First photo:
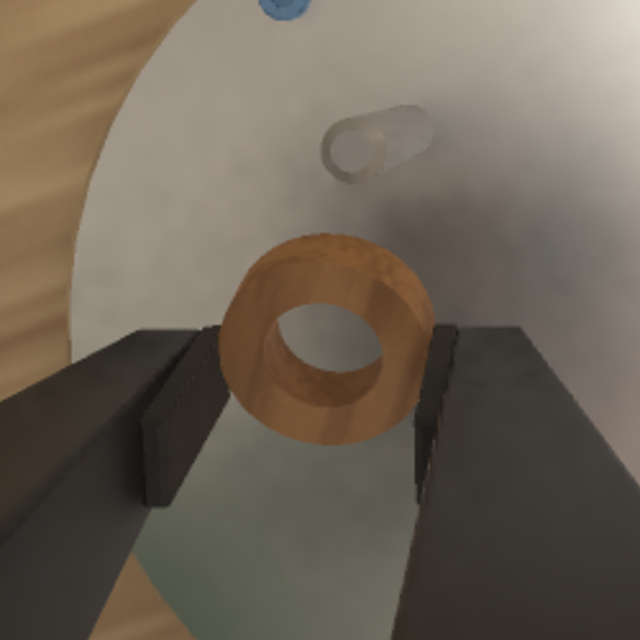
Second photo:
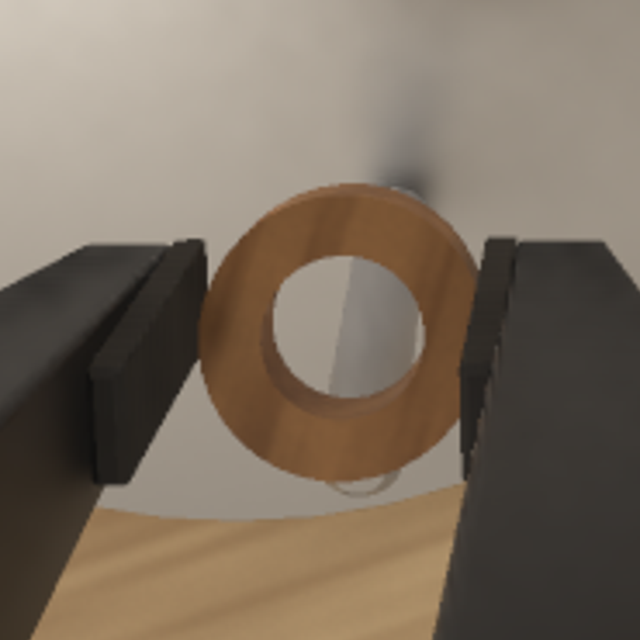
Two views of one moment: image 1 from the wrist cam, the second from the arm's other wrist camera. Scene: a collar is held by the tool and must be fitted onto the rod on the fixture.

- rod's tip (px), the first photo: [351, 151]
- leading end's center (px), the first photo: [335, 322]
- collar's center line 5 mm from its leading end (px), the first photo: [323, 354]
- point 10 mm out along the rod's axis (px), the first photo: [328, 159]
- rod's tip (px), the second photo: [357, 470]
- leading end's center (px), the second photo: [351, 319]
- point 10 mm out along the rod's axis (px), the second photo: [343, 568]
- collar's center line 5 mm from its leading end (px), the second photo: [342, 336]
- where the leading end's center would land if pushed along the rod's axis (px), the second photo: [357, 285]
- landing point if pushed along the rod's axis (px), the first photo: [344, 313]
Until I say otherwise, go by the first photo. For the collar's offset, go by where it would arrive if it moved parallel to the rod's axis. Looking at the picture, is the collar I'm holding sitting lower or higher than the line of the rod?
lower
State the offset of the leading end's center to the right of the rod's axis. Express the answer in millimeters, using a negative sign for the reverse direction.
-0.6
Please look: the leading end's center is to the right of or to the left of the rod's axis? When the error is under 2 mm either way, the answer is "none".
none
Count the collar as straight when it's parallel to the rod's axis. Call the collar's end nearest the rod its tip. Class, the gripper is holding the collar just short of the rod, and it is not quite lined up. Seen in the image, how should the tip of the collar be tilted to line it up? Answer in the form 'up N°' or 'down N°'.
down 20°
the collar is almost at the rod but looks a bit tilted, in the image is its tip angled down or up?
its tip is angled up.
